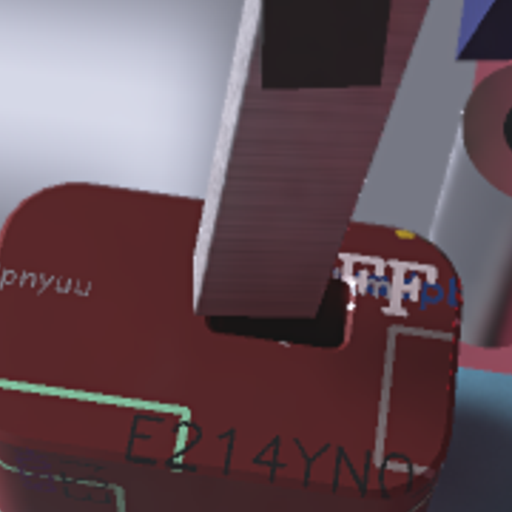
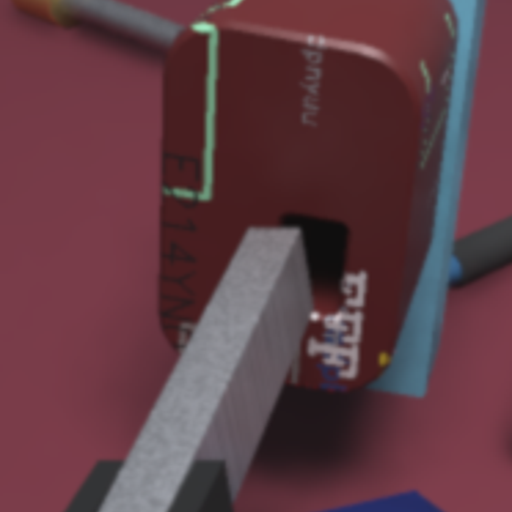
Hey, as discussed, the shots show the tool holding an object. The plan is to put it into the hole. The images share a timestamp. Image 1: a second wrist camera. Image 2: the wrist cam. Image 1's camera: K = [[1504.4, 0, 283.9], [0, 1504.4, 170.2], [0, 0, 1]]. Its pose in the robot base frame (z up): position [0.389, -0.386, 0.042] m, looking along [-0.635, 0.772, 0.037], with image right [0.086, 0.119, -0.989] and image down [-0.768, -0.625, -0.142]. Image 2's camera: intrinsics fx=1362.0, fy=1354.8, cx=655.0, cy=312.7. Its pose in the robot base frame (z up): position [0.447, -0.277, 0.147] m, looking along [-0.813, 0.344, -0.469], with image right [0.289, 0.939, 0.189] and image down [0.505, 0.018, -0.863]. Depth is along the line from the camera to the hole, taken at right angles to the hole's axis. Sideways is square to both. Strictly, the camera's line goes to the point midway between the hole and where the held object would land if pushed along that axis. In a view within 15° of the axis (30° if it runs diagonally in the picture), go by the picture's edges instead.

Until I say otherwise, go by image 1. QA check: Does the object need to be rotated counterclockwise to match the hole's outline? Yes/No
No
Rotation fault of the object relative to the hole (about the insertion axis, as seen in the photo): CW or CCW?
CCW
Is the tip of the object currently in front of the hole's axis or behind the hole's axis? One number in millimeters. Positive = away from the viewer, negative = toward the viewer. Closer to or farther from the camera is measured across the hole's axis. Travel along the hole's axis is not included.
-2.4
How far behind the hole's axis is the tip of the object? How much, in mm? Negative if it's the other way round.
-2.4
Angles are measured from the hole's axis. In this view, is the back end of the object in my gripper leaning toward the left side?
No
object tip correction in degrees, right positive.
6
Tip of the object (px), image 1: (254, 287)
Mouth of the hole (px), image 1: (281, 303)
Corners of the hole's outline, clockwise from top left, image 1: (221, 259), (352, 278), (343, 348), (208, 328)
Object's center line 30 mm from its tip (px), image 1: (293, 147)
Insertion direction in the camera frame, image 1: [-0.05, 0.55, 0.84]
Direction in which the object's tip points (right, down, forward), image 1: [-0.15, 0.53, 0.83]
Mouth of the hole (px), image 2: (311, 268)
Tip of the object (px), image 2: (281, 269)
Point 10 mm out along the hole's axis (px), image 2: (295, 299)
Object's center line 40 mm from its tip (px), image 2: (198, 446)
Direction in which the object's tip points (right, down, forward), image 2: [0.02, -0.56, 0.83]
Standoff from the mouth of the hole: 7.7 mm
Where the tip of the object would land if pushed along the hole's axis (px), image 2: (294, 246)
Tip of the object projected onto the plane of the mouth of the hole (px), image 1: (252, 318)
